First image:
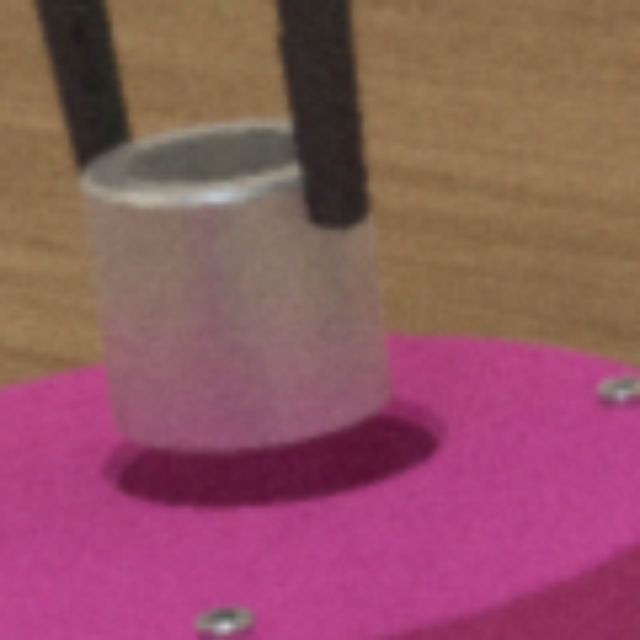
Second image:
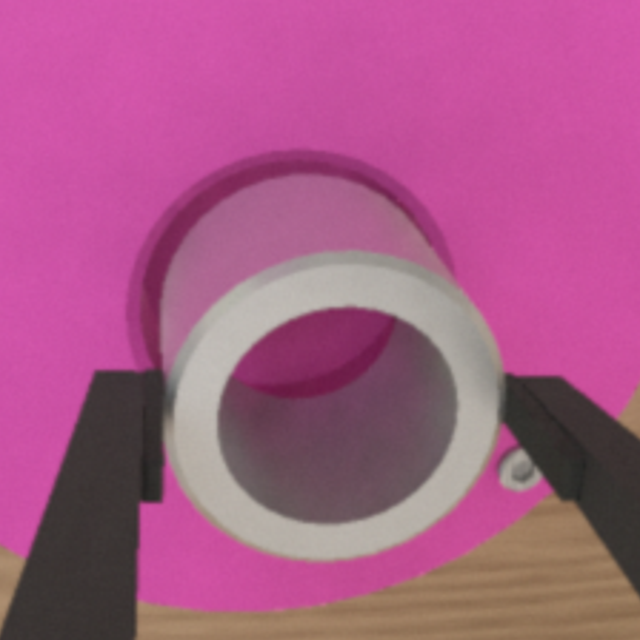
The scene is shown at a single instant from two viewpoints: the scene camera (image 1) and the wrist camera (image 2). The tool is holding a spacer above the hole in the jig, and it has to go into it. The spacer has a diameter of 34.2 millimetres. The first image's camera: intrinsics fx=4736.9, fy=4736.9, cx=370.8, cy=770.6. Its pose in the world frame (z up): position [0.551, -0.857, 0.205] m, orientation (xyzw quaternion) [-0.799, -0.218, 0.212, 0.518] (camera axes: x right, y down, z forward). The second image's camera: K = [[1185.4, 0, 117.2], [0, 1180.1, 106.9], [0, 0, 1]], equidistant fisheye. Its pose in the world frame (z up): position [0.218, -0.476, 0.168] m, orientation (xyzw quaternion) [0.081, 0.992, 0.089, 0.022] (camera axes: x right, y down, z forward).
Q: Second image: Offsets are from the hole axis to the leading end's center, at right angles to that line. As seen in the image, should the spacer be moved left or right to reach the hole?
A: Left
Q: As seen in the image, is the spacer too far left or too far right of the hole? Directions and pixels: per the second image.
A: Too far right
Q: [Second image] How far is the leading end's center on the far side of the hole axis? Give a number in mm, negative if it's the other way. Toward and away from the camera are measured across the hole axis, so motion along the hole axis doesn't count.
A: -3
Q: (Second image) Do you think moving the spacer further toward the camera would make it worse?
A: Yes
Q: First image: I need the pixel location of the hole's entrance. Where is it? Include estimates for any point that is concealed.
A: (275, 449)
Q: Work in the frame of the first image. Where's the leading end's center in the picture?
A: (252, 404)
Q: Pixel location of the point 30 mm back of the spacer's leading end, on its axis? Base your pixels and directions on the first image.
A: (222, 165)
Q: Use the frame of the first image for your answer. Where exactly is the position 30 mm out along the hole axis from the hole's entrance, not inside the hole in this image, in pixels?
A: (245, 212)
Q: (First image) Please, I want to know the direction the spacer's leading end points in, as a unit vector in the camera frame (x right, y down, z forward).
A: [0.11, 0.92, 0.37]
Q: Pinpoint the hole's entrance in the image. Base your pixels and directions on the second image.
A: (294, 312)
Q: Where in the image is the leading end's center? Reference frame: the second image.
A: (301, 310)
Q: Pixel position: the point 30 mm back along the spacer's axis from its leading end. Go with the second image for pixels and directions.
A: (337, 415)
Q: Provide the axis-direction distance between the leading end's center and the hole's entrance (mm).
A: 7 mm
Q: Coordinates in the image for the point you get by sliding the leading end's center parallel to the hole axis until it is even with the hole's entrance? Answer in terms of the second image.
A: (295, 292)
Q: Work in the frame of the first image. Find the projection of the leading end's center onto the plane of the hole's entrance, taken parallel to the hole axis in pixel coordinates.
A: (259, 455)
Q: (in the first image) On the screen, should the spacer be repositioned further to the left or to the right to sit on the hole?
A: It should be repositioned further to the right.
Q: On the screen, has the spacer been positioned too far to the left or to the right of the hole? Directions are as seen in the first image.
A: It has been positioned too far to the left.
